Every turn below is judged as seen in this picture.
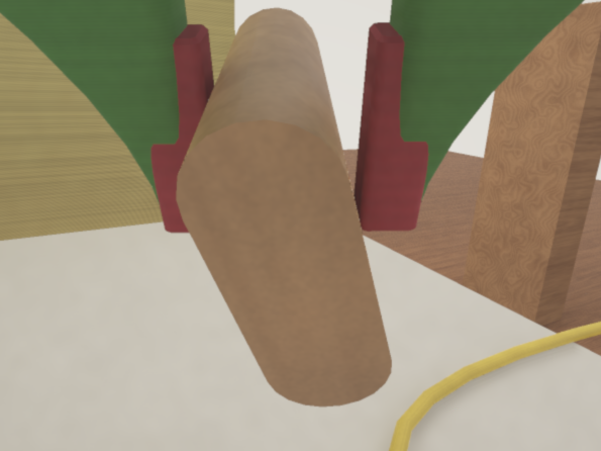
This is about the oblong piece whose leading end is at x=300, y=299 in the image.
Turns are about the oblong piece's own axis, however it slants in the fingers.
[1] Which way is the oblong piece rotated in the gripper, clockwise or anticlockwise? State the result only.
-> Anticlockwise
